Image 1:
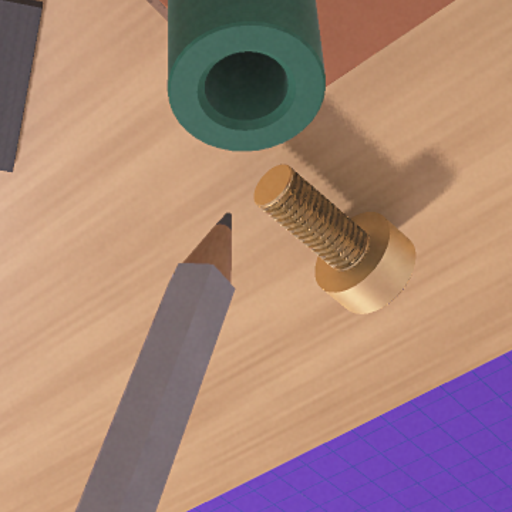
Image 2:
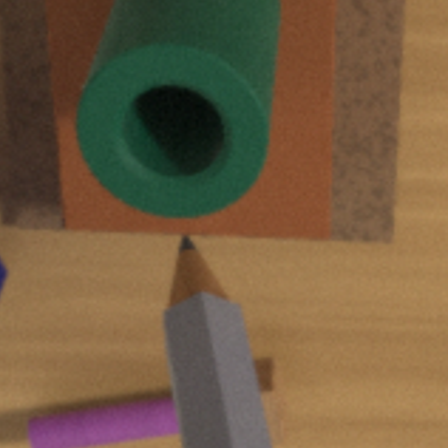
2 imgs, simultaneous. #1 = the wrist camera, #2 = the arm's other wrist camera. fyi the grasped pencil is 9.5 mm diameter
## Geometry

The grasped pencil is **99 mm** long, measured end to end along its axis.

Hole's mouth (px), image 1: (246, 91)
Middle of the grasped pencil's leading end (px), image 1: (228, 214)
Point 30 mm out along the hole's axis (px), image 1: (254, 224)
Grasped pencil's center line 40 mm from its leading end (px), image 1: (147, 426)
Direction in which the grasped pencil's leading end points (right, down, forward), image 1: [0.27, -0.72, 0.64]
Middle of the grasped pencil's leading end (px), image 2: (185, 238)
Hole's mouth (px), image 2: (173, 135)
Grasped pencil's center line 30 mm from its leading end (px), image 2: (221, 420)
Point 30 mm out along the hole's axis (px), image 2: (149, 244)
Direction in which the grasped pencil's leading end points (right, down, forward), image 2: [-0.29, -0.70, 0.66]
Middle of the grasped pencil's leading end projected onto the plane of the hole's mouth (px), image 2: (202, 144)
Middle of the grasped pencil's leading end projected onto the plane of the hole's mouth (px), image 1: (223, 99)
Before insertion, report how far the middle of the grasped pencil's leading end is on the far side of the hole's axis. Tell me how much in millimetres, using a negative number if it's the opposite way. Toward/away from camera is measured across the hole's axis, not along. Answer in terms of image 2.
0.3
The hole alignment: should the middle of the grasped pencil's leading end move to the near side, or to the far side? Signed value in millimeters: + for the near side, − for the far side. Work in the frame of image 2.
0.3
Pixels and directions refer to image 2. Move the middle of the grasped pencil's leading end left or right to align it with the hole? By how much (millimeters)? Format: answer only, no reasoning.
Left, 3.8 mm
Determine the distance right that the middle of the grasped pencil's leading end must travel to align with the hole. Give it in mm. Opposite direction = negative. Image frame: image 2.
-3.8
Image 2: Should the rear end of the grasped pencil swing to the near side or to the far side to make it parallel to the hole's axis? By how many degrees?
Near side, 9°
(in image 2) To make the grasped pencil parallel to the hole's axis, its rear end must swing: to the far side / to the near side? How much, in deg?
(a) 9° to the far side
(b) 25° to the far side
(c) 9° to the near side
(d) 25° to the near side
c
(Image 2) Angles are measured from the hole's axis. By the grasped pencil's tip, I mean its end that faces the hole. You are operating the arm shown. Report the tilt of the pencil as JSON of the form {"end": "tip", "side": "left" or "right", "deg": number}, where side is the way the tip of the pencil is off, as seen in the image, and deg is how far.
{"end": "tip", "side": "left", "deg": 13}
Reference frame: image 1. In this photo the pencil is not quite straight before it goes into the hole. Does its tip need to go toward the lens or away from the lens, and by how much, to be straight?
Toward the lens, 2°
